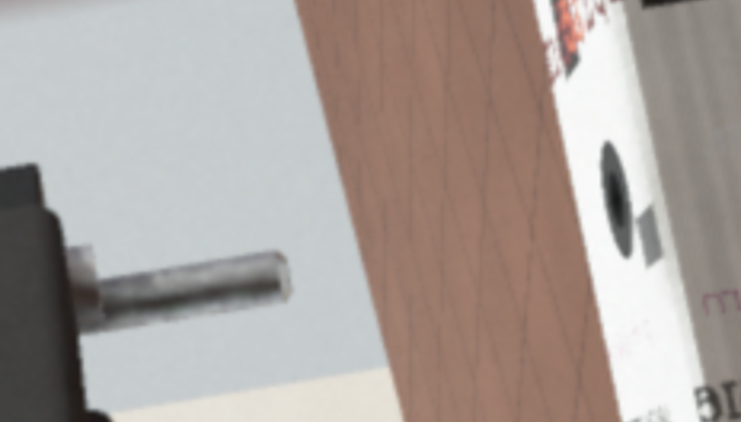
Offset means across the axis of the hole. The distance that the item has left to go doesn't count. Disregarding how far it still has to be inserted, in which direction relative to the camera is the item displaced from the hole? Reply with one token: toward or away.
toward
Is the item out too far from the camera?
No
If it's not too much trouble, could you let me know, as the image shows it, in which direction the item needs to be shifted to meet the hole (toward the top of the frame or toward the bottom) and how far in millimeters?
Toward the top of the frame, 1.4 mm
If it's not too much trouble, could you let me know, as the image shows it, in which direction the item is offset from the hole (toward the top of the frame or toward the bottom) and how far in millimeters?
Toward the bottom of the frame, 1.4 mm
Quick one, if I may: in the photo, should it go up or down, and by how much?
Up, 1.4 mm
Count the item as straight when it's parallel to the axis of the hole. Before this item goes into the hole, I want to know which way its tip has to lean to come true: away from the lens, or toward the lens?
Away from the lens
